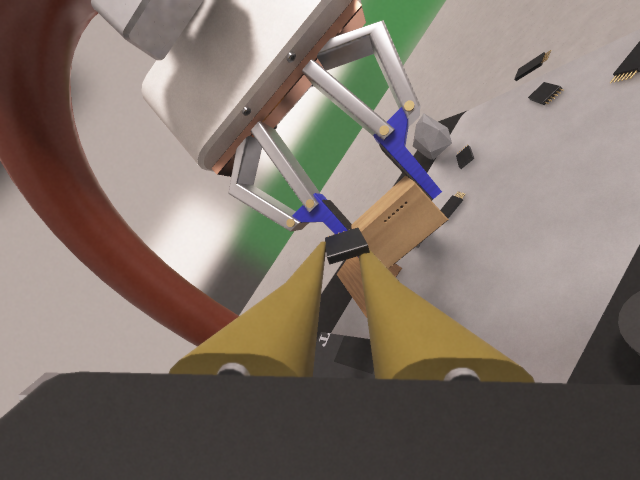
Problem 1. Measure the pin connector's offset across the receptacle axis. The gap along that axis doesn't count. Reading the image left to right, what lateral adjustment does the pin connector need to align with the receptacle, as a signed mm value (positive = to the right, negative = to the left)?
+27 mm
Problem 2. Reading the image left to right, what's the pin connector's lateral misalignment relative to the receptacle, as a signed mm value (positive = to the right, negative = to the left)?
-27 mm
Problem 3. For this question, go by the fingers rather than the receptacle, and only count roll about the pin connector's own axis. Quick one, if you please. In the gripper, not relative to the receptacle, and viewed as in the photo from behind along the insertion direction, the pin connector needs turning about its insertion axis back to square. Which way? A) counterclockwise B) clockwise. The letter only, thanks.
B
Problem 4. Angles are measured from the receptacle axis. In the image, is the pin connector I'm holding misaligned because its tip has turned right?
No
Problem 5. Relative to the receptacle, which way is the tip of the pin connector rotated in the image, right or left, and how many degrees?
Left, 5.1 degrees
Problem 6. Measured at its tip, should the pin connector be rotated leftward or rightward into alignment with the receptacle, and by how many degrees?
Rightward, 5.1°
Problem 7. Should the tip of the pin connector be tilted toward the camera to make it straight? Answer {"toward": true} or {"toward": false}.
{"toward": true}
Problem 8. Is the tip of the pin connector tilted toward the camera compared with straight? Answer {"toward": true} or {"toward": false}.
{"toward": false}
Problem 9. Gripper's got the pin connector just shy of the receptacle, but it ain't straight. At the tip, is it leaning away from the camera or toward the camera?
Away
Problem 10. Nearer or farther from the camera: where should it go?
nearer
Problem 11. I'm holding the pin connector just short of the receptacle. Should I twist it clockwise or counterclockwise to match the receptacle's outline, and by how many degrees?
Counterclockwise, 27.4 degrees.
